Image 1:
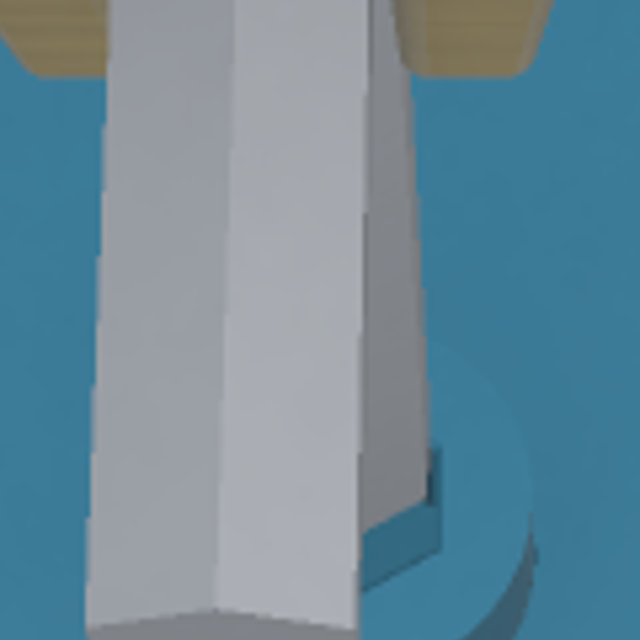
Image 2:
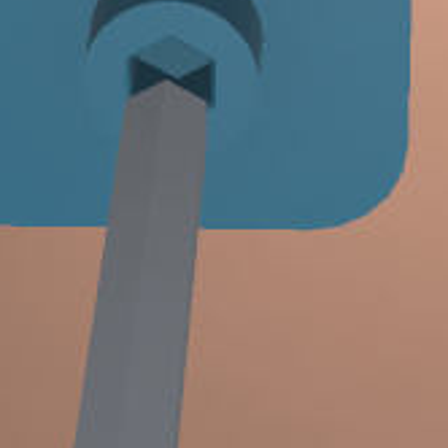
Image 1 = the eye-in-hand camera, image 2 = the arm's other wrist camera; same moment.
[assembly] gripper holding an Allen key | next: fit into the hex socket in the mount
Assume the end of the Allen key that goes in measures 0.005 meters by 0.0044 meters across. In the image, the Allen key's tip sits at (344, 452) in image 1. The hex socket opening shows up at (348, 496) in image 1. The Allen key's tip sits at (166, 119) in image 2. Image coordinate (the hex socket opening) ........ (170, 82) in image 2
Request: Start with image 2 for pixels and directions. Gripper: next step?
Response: It's lined up and straight, so push it straight in.
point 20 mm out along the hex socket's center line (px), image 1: (323, 266)
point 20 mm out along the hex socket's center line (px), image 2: (149, 253)
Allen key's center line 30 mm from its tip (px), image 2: (131, 405)
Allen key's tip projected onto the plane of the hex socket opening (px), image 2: (171, 83)
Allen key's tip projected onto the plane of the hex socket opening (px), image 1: (349, 499)
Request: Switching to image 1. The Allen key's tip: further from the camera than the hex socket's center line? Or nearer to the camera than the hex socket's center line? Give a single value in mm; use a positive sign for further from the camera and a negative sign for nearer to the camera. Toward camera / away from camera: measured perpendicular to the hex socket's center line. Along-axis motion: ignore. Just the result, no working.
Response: 0
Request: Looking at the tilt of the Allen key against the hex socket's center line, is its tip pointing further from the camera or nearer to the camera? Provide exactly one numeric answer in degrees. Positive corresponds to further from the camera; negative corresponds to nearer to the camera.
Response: 0
